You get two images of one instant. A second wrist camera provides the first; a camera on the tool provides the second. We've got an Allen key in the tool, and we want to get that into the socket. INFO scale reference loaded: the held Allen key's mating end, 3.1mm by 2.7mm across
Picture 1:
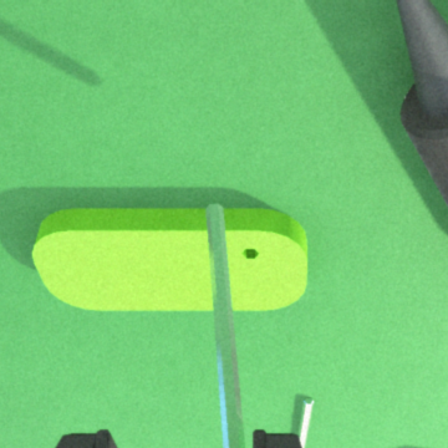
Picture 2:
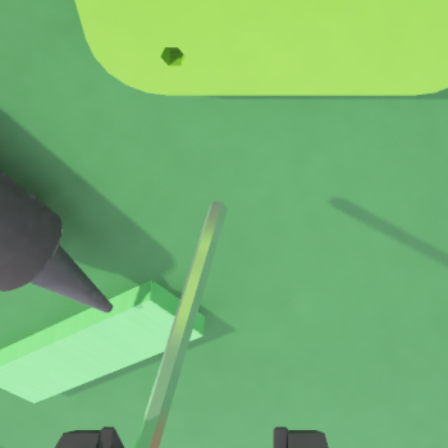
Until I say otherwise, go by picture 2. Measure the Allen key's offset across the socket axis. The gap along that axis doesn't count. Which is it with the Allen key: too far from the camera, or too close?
Too far from the camera, 21.7 mm.
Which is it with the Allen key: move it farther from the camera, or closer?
Move it closer to the camera, 21.7 mm.
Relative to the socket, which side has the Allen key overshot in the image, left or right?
Right
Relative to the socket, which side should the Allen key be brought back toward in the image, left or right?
Left
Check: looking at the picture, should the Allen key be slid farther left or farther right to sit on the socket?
Farther left
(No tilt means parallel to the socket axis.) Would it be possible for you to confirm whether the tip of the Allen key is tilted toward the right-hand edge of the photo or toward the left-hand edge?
It is tilted toward the right-hand edge.
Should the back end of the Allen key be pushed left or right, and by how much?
Right, 8°
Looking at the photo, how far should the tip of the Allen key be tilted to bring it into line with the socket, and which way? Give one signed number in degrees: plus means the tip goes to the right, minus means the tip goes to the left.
-8°
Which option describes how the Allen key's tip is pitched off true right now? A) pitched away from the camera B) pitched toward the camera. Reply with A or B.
A
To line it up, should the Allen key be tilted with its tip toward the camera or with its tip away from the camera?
Tilt it 4° with its tip toward the camera.
